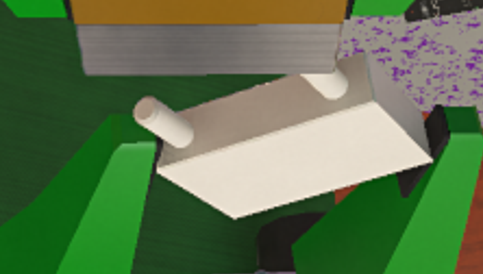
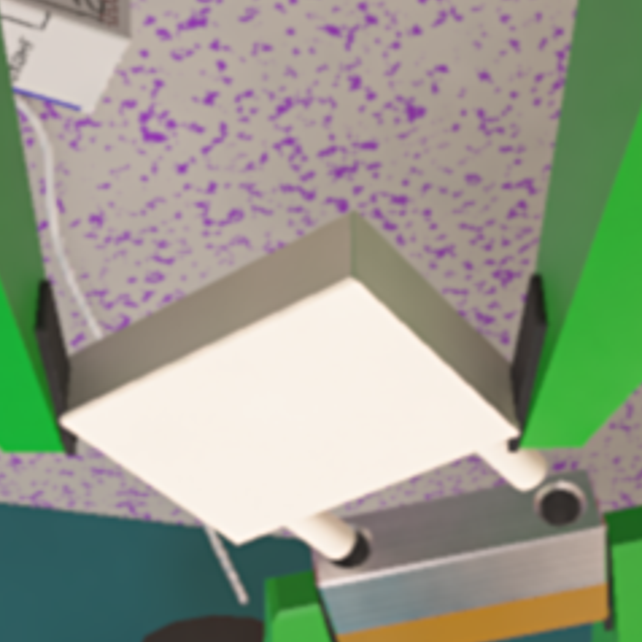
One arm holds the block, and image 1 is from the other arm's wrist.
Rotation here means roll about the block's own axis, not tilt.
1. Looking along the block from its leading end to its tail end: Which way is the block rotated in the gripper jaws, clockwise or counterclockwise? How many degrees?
counterclockwise, 1°
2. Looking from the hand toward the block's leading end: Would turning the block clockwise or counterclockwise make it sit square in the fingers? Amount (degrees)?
counterclockwise, 1°
